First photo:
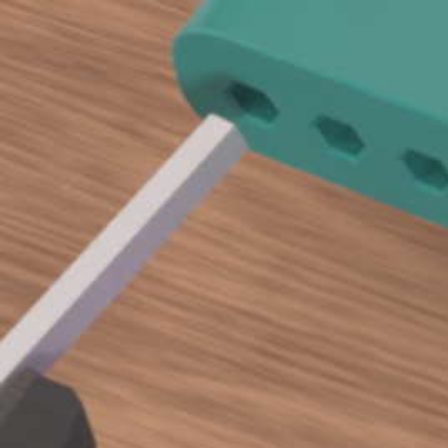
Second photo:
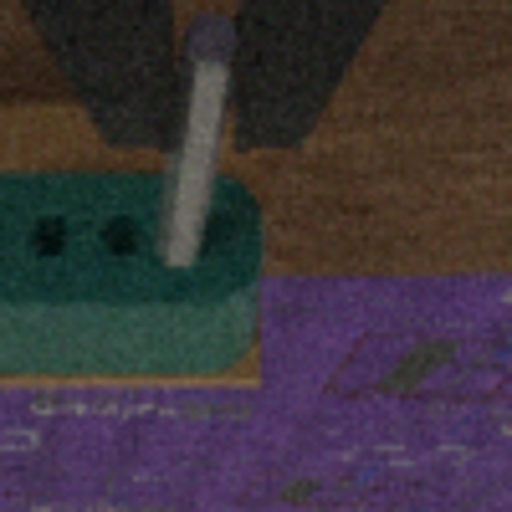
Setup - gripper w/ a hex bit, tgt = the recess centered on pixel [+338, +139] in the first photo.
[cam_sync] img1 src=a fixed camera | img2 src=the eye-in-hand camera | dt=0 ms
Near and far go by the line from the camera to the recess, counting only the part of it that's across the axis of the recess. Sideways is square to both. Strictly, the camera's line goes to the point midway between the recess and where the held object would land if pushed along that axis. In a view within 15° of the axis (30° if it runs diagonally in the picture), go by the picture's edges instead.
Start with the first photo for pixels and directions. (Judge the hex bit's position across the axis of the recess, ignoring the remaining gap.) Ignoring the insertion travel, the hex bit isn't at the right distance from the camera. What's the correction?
Move it farther from the camera.
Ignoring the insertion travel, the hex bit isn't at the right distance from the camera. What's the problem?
It's too close to the camera.
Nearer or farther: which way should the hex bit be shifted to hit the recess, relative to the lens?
Farther
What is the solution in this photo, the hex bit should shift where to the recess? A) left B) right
B
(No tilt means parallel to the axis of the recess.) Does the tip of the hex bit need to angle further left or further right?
Further left
